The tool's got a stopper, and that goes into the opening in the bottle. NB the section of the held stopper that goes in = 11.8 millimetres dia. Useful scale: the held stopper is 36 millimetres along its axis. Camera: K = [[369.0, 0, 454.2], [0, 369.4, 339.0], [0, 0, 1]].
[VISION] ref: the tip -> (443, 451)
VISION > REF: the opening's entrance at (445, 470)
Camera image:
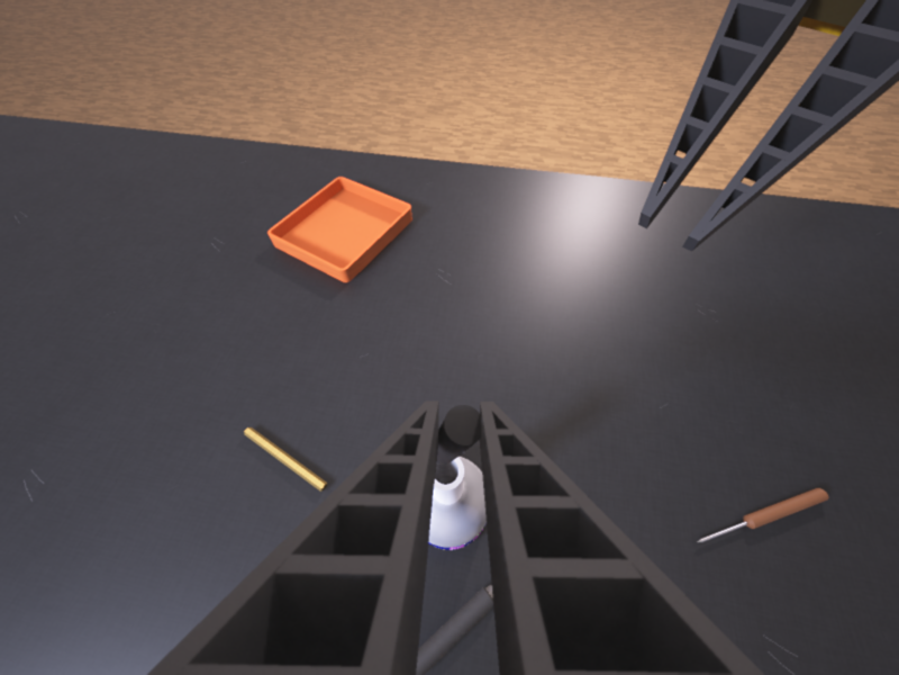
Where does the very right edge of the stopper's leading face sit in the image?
(455, 451)
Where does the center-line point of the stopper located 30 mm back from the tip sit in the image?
(459, 430)
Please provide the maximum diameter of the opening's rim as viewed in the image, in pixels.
27 px
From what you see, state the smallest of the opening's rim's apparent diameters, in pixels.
26 px
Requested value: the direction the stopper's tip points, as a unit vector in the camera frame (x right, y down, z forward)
[-0.20, 0.48, 0.85]
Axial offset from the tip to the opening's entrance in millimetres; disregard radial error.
Can't tell exactly from nearly end-on: about 25 to 44 mm. A look from the side would settle it.
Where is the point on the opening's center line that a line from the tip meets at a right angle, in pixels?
(443, 451)
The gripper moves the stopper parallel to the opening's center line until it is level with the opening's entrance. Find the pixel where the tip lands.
(445, 471)
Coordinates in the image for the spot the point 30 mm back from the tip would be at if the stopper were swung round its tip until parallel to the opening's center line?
(440, 424)
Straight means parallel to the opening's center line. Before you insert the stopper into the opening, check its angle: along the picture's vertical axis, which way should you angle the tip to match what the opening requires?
Down
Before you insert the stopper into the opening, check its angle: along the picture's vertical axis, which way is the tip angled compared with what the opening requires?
Up
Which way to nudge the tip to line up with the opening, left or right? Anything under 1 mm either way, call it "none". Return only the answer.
none
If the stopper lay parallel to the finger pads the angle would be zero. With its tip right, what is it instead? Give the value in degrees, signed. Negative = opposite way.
-12
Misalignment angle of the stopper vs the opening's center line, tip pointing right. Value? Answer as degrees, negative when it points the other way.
-12
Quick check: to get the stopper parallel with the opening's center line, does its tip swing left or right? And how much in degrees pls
right, 12°
